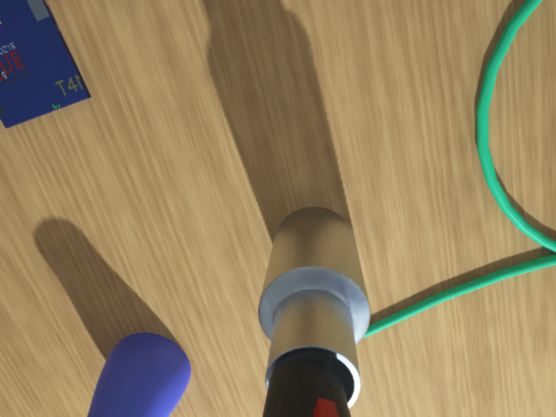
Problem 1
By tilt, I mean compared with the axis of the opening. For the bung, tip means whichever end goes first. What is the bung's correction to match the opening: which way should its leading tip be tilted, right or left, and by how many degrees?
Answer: Right, 3 degrees
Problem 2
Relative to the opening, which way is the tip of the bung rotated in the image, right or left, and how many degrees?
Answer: Left, 3 degrees
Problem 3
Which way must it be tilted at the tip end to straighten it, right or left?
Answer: right
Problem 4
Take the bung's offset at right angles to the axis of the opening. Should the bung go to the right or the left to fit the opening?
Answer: It should go to the right.
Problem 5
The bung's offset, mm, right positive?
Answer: -3 mm
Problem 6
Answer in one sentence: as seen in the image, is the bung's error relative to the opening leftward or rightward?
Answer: Its error is leftward.
